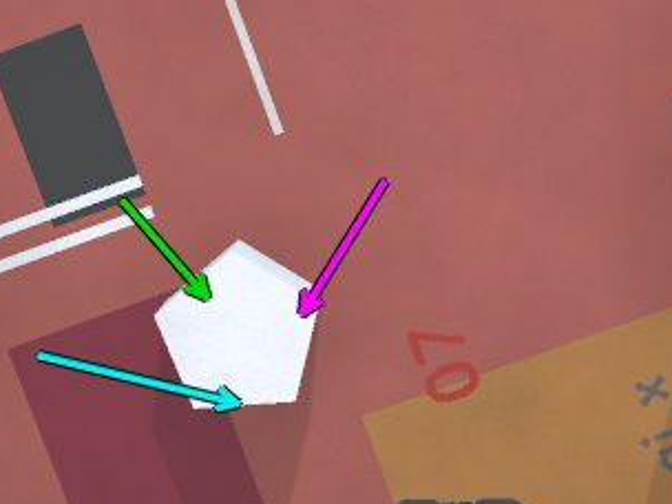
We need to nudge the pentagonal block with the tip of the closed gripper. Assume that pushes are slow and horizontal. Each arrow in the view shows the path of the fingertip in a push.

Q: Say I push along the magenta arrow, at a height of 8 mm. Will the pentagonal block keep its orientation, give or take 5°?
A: No
